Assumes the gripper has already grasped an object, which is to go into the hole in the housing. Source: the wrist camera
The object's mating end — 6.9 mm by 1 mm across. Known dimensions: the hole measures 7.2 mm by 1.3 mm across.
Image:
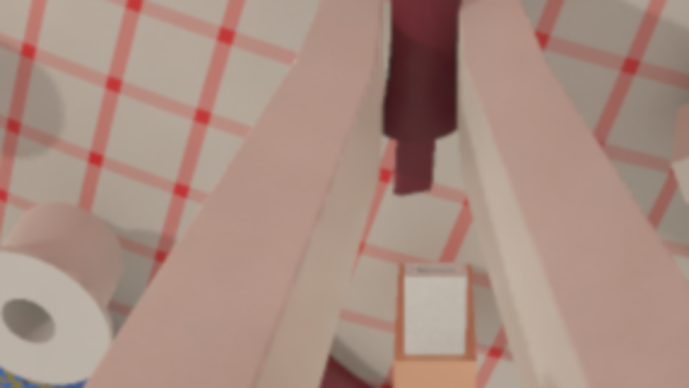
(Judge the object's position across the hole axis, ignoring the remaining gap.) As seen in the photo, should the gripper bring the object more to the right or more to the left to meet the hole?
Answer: It should bring it more to the right.

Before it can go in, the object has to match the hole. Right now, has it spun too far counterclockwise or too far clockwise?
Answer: counterclockwise

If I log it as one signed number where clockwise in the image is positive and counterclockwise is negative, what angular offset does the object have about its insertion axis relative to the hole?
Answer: -26°

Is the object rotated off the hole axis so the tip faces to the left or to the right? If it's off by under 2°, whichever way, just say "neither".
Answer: left

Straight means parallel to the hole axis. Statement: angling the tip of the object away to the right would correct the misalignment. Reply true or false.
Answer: true

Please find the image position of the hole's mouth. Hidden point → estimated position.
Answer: [435, 269]

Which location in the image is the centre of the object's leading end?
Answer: [414, 192]

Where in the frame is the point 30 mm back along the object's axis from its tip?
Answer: [425, 18]

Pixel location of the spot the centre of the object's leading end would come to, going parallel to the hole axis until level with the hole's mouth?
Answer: [414, 268]

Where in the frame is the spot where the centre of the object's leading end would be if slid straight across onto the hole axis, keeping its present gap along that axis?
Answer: [436, 193]
